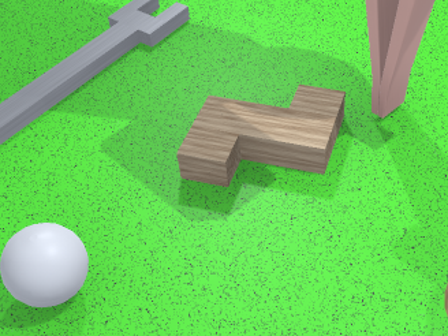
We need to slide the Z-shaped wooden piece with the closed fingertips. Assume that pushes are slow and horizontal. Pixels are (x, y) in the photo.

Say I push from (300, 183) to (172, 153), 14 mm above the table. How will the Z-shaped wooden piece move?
It slides, and turns clockwise by about 35° (seen from above).
